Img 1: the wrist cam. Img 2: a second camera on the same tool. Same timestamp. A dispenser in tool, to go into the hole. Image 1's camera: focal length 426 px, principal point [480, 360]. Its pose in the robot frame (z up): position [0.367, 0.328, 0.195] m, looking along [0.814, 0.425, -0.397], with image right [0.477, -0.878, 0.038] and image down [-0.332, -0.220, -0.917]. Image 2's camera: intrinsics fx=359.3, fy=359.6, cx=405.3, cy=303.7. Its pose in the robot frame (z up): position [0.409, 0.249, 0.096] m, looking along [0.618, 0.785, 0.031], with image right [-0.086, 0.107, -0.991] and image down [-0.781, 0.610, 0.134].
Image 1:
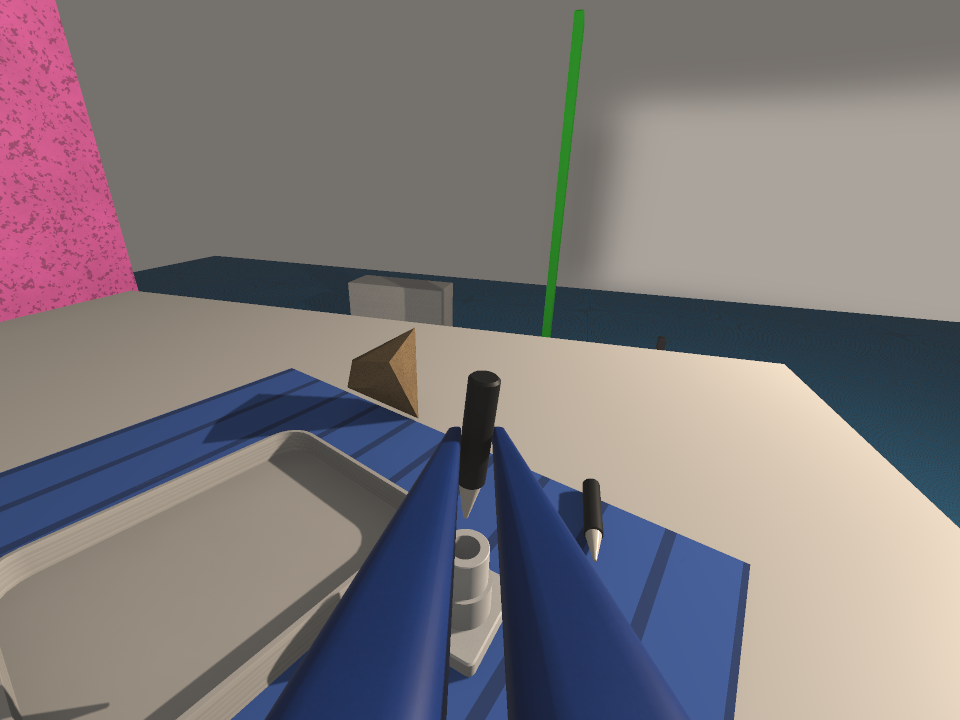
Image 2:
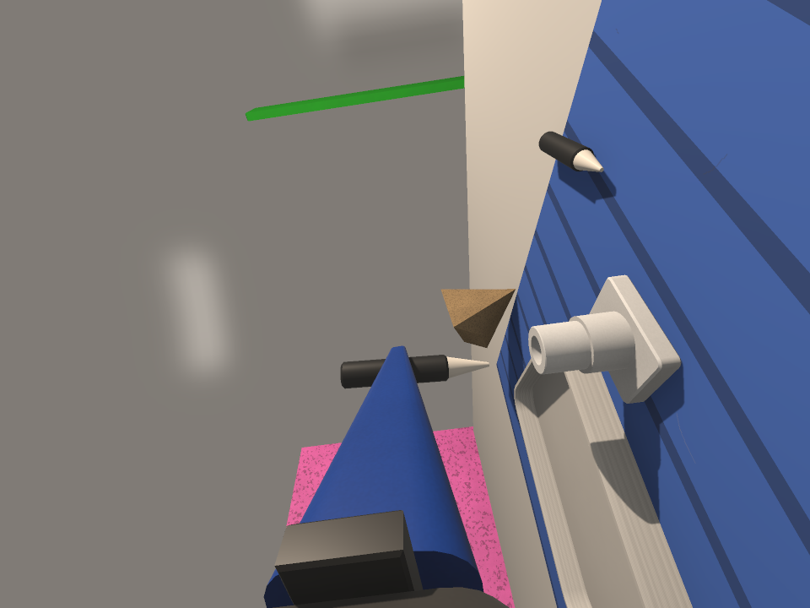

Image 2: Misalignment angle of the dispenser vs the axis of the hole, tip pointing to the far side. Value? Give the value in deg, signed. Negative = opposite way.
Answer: 4
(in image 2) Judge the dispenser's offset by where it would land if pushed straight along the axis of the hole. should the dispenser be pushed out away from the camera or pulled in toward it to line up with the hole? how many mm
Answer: pushed out away from the camera, 4.8 mm
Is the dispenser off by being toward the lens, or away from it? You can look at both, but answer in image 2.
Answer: Toward the lens, 4.8 mm.
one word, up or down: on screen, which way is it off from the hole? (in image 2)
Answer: down
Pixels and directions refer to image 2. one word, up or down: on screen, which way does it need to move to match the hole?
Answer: up
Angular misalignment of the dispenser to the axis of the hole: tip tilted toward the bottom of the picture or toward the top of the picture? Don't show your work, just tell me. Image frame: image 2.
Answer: down
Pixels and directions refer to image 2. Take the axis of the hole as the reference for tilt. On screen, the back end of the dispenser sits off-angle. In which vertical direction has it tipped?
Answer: Up
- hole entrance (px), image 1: [465, 547]
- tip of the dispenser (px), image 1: [465, 516]
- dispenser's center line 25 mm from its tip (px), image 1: [472, 467]
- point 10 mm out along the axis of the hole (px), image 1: [465, 529]
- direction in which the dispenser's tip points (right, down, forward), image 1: [-0.12, 0.90, 0.42]
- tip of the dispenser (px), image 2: [488, 364]
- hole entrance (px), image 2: [536, 350]
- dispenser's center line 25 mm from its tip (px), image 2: [432, 368]
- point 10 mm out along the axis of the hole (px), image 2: [514, 353]
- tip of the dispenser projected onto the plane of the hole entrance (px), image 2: [541, 357]
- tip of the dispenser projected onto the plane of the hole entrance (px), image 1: [464, 558]
